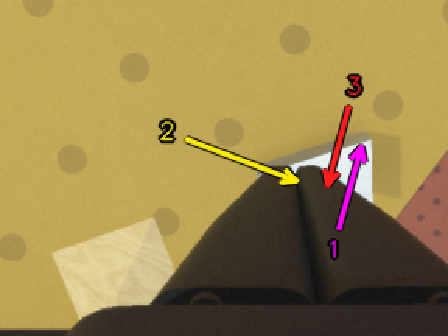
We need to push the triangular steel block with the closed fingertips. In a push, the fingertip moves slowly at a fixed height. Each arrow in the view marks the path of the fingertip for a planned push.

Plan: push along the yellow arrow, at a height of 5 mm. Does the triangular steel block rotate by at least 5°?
Yes
